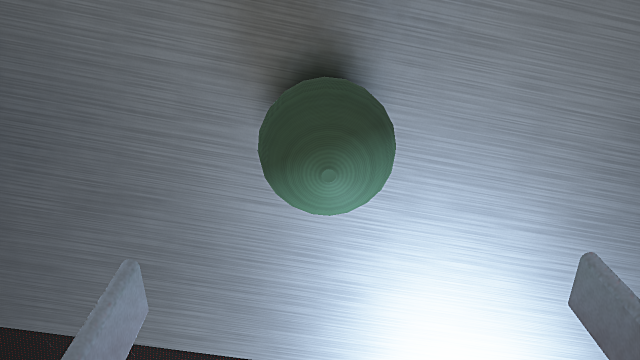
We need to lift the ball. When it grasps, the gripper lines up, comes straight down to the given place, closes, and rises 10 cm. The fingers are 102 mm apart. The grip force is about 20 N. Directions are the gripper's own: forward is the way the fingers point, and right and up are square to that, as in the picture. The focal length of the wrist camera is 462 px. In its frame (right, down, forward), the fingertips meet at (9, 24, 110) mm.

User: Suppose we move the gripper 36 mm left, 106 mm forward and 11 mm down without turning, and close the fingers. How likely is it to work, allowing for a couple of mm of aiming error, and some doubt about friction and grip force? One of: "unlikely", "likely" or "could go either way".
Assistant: unlikely

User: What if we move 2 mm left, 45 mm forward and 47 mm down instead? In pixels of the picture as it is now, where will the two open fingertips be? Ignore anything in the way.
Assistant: (202, 311) and (477, 307)

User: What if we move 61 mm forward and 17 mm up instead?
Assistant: (195, 134) and (493, 130)

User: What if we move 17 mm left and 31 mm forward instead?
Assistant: (122, 220) and (462, 215)
